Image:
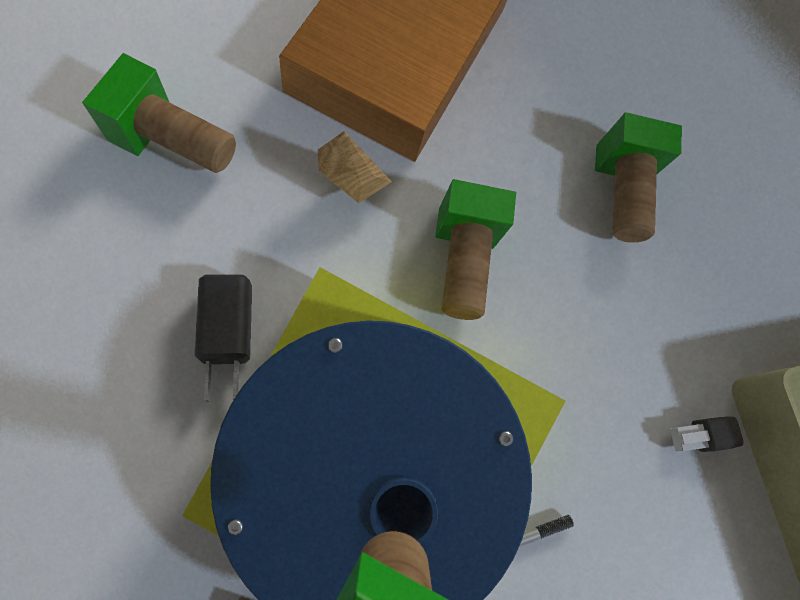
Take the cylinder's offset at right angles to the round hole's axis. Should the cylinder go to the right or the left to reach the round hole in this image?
The right
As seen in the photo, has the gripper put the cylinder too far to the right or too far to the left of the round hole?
It has put it too far to the left.
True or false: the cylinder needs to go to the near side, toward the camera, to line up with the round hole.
True
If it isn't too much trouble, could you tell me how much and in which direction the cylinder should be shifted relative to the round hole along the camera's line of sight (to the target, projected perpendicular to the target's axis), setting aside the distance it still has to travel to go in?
1.5 mm toward the camera
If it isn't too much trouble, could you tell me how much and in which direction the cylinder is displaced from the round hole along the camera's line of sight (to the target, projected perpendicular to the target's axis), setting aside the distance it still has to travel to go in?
1.5 mm away from the camera
